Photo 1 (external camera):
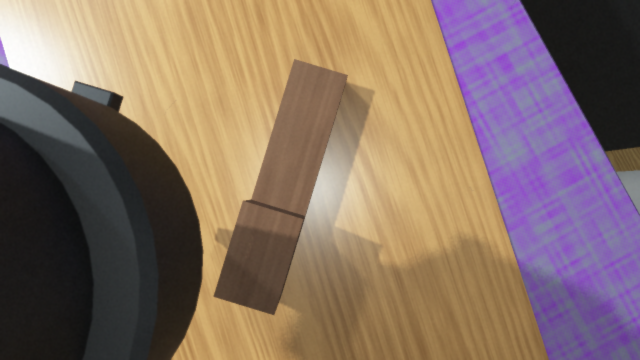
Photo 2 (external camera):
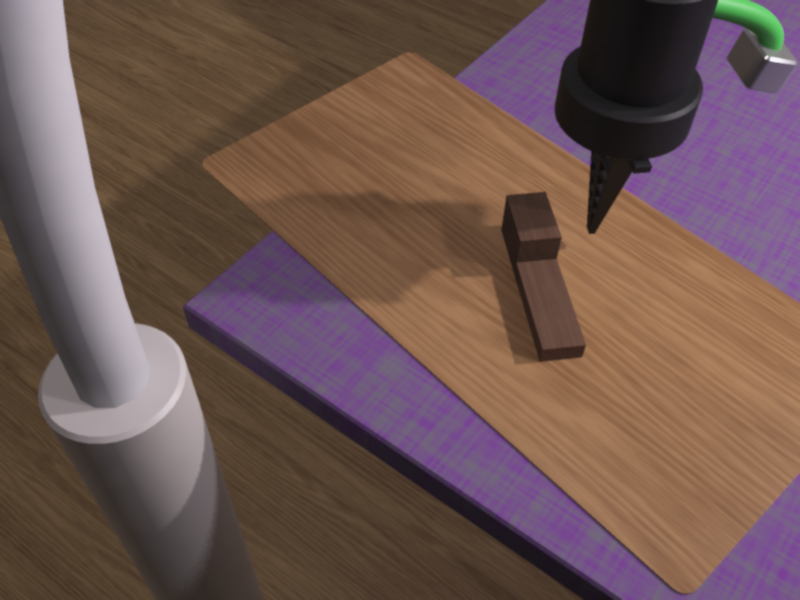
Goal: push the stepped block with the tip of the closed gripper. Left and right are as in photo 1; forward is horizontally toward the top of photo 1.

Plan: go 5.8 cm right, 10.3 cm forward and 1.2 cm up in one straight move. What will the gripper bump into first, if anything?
Nothing
